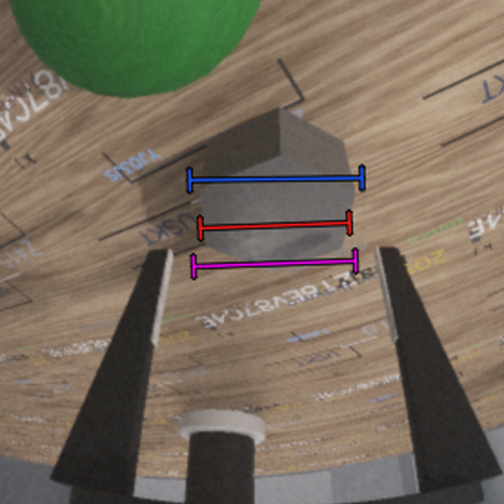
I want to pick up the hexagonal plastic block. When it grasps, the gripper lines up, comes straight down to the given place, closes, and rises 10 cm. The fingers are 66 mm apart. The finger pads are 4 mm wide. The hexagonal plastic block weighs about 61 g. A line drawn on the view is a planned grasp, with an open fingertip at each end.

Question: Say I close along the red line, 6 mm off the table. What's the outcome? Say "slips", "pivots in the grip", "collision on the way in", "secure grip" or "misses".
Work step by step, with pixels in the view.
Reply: Open fingertips: [200, 228] and [349, 222]
Way in: clear.
The fingers overlap it by 23 mm from their tips.
They meet a corner or a slope.
That's too steep for friction to hold.
Answer: slips
